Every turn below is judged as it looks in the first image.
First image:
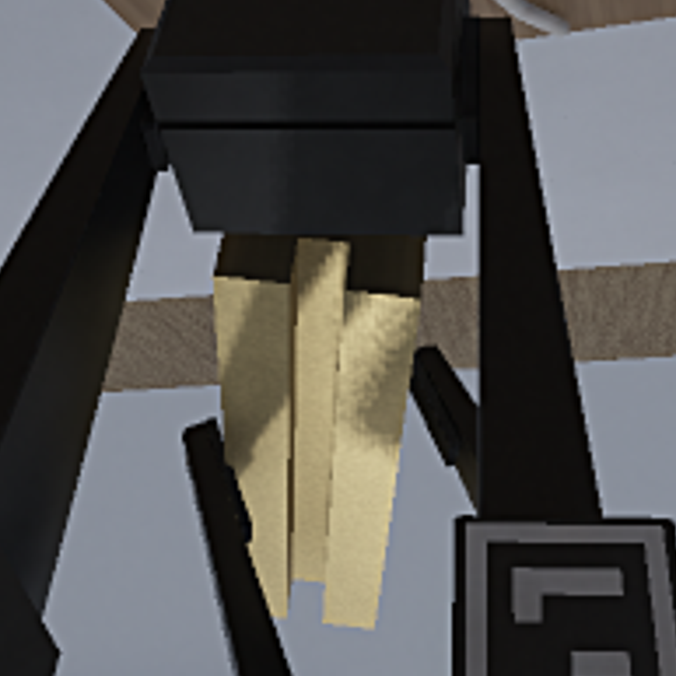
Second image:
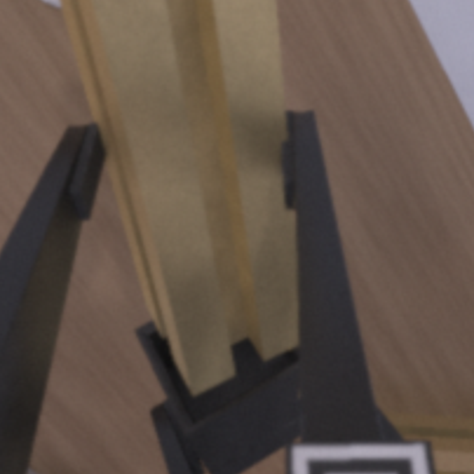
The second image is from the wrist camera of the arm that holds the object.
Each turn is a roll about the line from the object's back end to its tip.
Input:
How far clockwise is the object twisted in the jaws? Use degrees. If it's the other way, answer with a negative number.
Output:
28

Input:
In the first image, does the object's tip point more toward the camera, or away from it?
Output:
toward

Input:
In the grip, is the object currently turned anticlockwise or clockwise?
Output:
clockwise

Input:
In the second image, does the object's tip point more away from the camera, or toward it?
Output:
away
